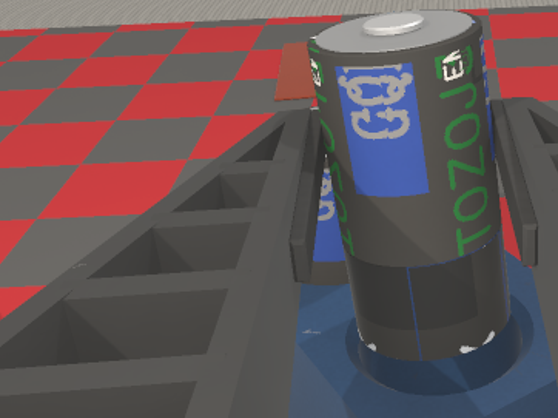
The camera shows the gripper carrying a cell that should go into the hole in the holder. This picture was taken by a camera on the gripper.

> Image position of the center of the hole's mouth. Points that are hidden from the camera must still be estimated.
(439, 330)
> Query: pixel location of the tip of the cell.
(434, 317)
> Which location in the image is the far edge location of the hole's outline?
(436, 283)
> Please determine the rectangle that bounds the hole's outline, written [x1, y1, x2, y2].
[357, 283, 522, 386]
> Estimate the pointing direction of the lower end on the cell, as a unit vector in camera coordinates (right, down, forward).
[0.10, 0.92, 0.38]
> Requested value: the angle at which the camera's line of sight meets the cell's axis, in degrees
58
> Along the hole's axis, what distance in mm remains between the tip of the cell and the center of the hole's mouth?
2.9 mm
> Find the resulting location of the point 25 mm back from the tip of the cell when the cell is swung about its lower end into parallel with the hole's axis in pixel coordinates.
(425, 187)
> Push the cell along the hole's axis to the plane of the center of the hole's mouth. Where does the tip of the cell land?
(435, 330)
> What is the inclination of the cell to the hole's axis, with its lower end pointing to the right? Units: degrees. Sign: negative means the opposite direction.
+3
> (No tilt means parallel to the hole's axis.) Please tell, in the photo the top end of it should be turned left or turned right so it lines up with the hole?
right
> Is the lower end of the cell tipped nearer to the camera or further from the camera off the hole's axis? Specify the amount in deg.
5 degrees nearer
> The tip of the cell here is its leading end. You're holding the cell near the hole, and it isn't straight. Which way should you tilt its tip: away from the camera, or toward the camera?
away
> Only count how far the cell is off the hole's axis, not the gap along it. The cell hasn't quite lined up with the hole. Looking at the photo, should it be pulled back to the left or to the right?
It should be pulled back to the right.
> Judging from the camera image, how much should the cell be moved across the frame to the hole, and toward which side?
0.7 mm toward the right
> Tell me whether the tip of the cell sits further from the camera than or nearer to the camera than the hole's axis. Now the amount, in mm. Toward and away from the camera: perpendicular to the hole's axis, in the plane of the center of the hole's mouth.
0.1 mm further
